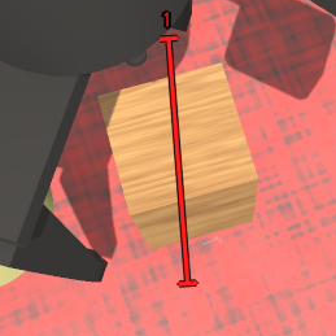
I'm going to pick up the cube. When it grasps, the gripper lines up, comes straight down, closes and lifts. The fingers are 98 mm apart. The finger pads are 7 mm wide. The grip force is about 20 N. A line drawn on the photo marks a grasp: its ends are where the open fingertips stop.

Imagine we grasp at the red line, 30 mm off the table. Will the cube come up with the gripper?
Yes
